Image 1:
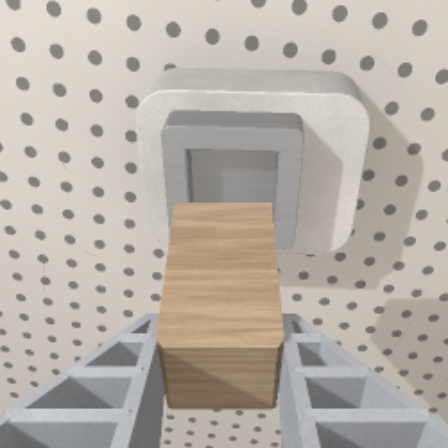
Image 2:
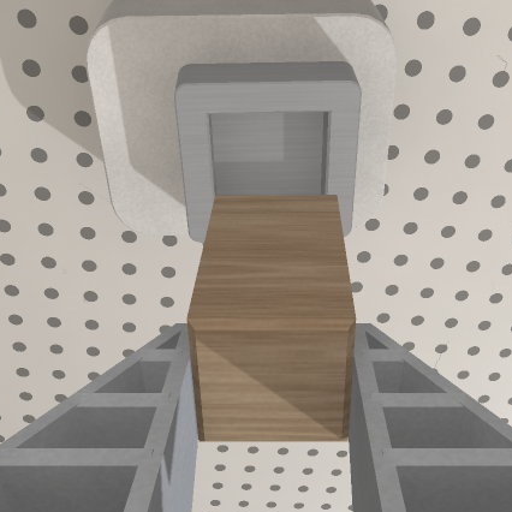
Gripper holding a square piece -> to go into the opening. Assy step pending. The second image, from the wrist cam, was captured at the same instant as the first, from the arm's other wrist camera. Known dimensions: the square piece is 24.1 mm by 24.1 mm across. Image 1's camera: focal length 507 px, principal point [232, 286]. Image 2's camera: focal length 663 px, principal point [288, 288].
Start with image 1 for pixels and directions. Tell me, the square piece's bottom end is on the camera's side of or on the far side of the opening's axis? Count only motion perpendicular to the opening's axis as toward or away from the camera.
camera's side

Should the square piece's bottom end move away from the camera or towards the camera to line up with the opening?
away

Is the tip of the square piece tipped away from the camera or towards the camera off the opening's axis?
towards

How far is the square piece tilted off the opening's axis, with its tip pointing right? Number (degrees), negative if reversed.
-4.2

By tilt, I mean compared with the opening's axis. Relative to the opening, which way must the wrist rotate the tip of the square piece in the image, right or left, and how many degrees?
Right, 4.2 degrees

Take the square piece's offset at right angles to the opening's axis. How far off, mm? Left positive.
0.7 mm

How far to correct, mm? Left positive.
-0.7 mm
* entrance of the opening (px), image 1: [231, 192]
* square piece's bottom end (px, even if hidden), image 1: [223, 236]
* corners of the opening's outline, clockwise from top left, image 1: [186, 150], [278, 153], [273, 231], [190, 228]
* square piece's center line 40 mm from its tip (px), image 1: [221, 357]
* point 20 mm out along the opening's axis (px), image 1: [227, 227]
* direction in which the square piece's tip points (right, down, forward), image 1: [0.00, -0.71, 0.70]
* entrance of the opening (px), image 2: [269, 168]
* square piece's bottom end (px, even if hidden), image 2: [276, 246]
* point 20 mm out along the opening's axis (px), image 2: [273, 211]
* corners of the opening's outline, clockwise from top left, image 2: [208, 115], [328, 112], [324, 215], [216, 218]
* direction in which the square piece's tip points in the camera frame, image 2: [0.00, -0.53, 0.85]
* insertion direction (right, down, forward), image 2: [-0.06, -0.61, 0.79]
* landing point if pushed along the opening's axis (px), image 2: [271, 178]
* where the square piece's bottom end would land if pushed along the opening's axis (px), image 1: [230, 184]
